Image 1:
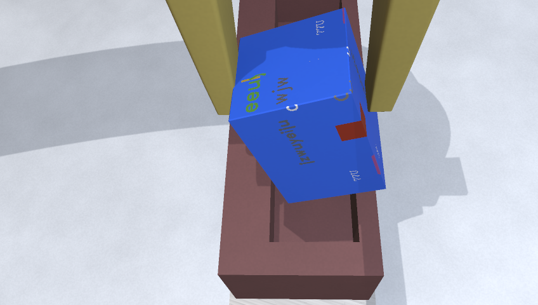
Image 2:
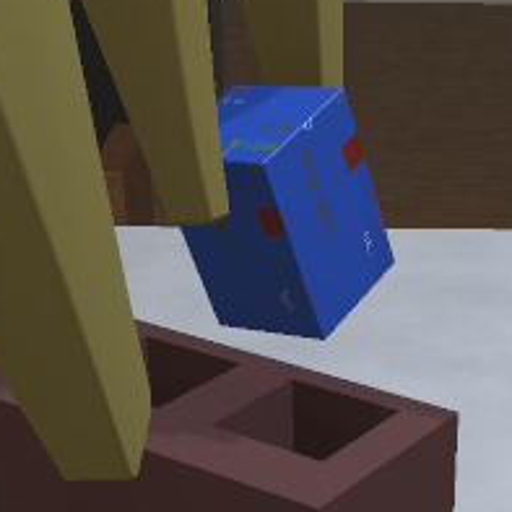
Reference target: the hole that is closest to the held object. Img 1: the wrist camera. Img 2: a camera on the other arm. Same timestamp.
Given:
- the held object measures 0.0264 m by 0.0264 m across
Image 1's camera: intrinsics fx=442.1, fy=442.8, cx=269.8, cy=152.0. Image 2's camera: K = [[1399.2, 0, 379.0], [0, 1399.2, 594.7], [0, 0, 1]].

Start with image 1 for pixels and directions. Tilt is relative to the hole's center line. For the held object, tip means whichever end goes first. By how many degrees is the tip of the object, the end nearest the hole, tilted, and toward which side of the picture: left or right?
18° to the right

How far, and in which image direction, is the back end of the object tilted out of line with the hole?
18° to the left

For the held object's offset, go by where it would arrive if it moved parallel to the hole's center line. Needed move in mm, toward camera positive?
4.0 mm

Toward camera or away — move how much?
4.0 mm toward the camera.

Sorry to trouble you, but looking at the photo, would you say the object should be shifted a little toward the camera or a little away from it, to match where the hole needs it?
toward

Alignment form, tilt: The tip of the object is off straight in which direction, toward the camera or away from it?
The tip is off straight by 6° toward the camera.

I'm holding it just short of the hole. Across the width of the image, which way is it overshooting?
To the right.

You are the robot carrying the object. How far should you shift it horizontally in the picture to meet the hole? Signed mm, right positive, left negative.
-5.5 mm
